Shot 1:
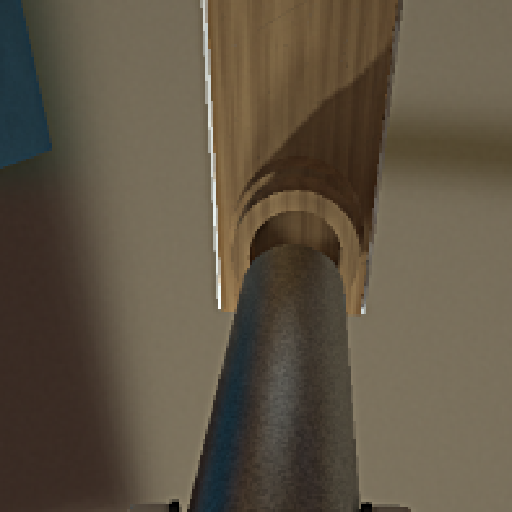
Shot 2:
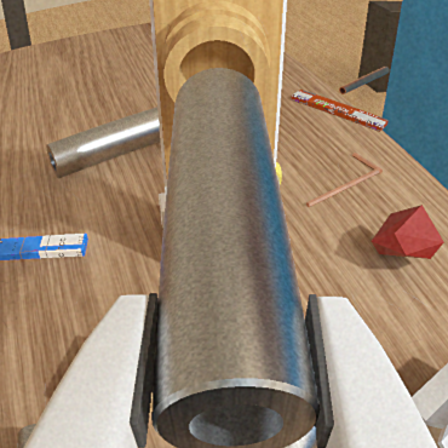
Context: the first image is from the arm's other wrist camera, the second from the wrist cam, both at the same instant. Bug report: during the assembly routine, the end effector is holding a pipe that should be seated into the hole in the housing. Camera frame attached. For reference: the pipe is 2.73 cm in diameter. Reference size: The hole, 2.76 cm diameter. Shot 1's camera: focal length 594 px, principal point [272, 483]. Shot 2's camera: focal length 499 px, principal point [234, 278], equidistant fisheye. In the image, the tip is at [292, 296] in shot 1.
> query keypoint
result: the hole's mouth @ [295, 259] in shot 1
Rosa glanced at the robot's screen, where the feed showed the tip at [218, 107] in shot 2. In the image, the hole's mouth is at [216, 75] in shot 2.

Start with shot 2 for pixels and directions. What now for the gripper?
It's lined up and straight, so slide it straight in.
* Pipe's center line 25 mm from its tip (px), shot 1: [288, 343]
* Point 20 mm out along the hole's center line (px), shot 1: [293, 287]
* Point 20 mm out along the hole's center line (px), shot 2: [217, 99]
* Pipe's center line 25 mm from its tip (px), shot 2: [220, 147]
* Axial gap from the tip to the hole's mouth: 25.8 mm
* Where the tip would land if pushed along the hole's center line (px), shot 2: [216, 75]
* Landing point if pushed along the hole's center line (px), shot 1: [295, 259]

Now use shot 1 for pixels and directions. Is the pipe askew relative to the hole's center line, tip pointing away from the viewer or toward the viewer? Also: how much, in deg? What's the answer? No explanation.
0 degrees
